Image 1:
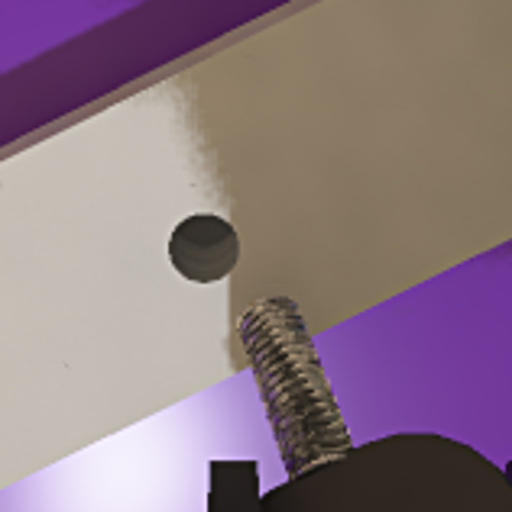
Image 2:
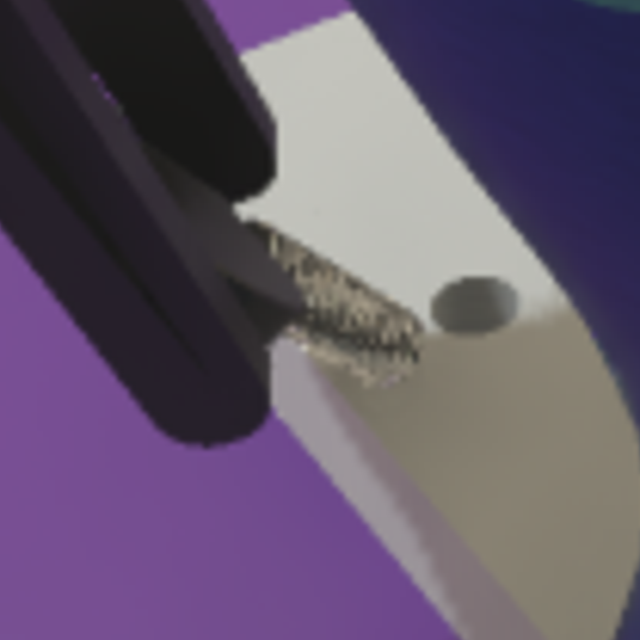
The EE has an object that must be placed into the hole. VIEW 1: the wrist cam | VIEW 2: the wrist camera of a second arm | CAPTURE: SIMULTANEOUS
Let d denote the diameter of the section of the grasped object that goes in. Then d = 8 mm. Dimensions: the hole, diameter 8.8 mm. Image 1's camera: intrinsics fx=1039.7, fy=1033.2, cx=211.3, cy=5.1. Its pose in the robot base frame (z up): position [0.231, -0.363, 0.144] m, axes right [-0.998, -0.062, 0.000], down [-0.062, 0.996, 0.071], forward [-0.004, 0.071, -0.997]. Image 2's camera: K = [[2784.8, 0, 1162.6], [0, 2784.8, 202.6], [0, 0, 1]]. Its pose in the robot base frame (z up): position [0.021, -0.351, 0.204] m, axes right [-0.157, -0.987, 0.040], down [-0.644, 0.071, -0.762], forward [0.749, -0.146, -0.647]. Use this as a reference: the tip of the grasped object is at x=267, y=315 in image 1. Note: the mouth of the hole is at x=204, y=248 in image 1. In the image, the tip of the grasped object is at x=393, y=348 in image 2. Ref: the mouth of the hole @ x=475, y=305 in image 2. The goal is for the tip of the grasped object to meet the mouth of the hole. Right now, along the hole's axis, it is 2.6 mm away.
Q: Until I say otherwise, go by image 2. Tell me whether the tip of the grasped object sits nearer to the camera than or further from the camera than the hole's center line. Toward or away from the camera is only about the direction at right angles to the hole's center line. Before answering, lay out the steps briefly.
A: Image 2: tip at x=393, y=348, hole at x=475, y=305
Image 1: tip at x=267, y=315, hole at x=204, y=248
Let g be the gap along the axis, d the offset away from image 2's camera, and s the offset to the right in image 2
s ≈ -8.2 mm
In image 2 it looks -2.8 mm out along the axis: 0.75 g + 0.66 d + 0.01 s = -2.8
In image 1 it looks 7.9 mm across the axis (right is positive): -0.99 d - 0.11 s = 7.9
Solving: g = 2.6 mm, d = -7.1 mm
Answer: nearer
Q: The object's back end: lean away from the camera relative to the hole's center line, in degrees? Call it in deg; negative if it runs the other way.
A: -14
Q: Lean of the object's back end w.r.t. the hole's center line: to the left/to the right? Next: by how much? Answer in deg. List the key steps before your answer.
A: Tip at x=393, y=348
20 mm back along its center line: x=251, y=265
If it were straight, that would be at x=362, y=187
The difference has a component of 122.4 px to the left
At about 11.67 px/mm, that's 122.4 / 11.67 = 10.5 mm
Its back end leans asin(10.5 / 20) = 32° that way, so its tip points to the right
Answer: left, 32°
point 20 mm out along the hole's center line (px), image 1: x=202, y=306
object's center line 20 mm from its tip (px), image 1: x=322, y=465
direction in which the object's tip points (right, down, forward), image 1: [-0.25, -0.56, 0.79]
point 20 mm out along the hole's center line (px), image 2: x=449, y=147
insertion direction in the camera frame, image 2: [-0.04, 0.76, 0.65]
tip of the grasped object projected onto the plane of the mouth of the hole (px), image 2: x=396, y=368
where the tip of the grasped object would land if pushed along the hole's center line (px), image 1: x=266, y=308
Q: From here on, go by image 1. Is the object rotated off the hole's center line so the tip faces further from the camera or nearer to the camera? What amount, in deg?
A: nearer, 32°
